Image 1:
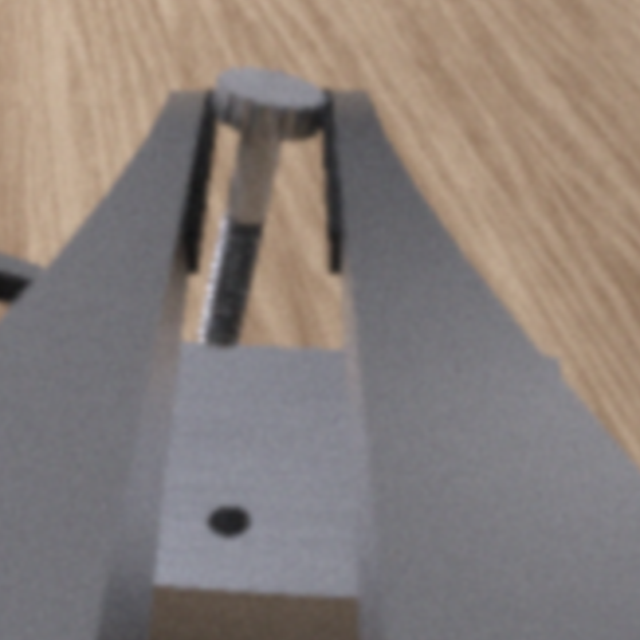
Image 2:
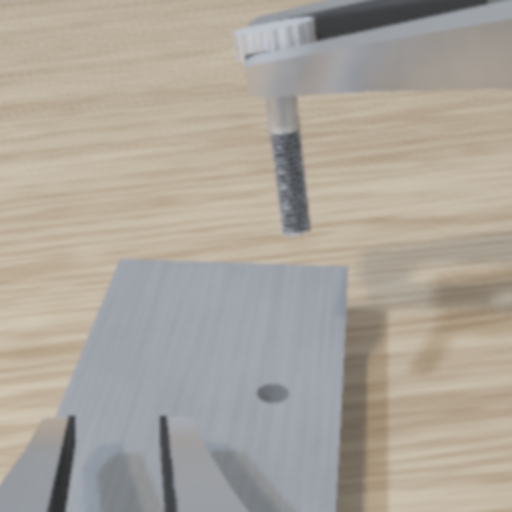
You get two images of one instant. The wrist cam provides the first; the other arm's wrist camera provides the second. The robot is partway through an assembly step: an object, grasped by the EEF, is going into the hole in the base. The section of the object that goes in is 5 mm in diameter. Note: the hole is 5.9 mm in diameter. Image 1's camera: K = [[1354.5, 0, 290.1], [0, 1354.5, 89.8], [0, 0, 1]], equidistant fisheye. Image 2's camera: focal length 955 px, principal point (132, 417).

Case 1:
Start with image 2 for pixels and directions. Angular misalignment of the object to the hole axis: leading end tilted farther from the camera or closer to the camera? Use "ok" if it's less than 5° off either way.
Closer

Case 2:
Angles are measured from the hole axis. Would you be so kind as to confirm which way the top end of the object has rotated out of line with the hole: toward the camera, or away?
Away

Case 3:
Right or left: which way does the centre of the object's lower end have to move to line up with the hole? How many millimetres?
3.3 mm left

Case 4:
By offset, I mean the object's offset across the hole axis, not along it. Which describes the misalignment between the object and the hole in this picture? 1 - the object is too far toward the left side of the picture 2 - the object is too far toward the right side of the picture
2

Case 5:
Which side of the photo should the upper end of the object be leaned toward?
The right.

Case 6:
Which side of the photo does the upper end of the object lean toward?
The left.
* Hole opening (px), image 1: (229, 521)
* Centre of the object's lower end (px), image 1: (218, 338)
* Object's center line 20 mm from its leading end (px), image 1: (251, 183)
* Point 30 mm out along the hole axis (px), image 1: (222, 343)
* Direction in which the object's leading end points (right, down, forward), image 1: [-0.20, 0.93, 0.31]
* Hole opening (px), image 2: (273, 393)
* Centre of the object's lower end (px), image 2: (296, 231)
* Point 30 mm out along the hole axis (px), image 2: (275, 249)
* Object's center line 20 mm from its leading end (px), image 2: (281, 104)
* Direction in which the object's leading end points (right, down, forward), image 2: [0.19, 0.88, 0.43]
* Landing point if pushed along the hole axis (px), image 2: (291, 393)
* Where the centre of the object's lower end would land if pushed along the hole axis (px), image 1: (227, 539)

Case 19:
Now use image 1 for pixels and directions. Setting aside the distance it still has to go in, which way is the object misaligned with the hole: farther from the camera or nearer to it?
Nearer

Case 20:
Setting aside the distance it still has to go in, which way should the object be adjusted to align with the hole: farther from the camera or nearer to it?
Farther
